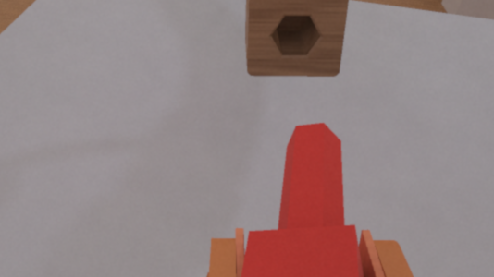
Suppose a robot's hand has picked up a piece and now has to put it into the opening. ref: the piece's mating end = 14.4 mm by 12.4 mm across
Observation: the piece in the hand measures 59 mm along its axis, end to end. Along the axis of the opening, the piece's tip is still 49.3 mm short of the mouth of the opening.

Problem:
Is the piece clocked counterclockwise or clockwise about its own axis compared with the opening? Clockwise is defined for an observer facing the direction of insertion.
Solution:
counterclockwise
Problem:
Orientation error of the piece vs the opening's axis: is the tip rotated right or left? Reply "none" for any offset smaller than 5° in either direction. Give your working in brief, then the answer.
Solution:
Tip at x=313, y=143
30 mm back along its center line: x=310, y=223
If it were straight, that would be at x=332, y=222
The difference has a component of 21.7 px left
At about 4.67 px/mm, that's 21.7 / 4.67 = 4.6 mm
Its back end leans asin(4.6 / 30) = 9° that way, so its tip points right
=> right
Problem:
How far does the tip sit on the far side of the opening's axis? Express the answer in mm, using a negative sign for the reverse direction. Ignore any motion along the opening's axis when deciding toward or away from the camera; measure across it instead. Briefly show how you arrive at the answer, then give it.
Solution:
Tip at x=313, y=143, opening at x=296, y=36
Gap along the axis ≈ 49.3 mm
Pushed straight in, it lands at x=293, y=62
Its miss has a component of 24.5 px farther from the camera
Scale that way ≈ 2.65 px/mm
Offset = 24.5 / 2.65 = 9.2 mm
=> 9.2
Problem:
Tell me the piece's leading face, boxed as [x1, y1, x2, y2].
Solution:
[287, 122, 339, 163]
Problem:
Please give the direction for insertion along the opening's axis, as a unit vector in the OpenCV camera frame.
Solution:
[0.01, -0.50, 0.87]
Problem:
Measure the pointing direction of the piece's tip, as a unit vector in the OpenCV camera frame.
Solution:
[0.17, -0.51, 0.84]
